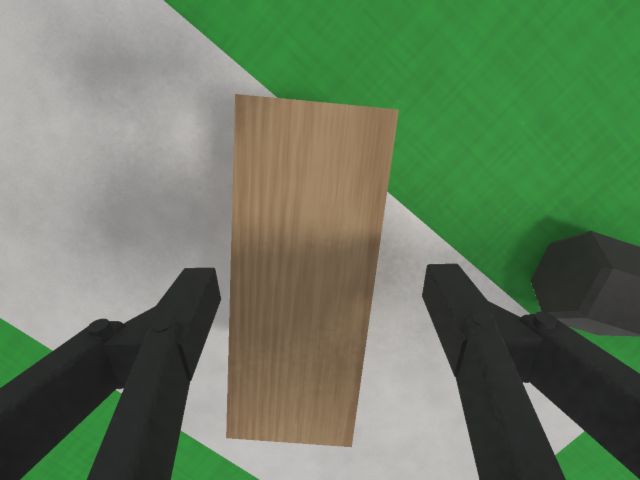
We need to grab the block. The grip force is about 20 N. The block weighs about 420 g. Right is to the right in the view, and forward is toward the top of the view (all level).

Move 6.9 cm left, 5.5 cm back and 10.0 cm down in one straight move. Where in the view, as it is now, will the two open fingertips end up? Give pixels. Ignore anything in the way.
(159, 306) and (263, 304)

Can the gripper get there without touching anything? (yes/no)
no
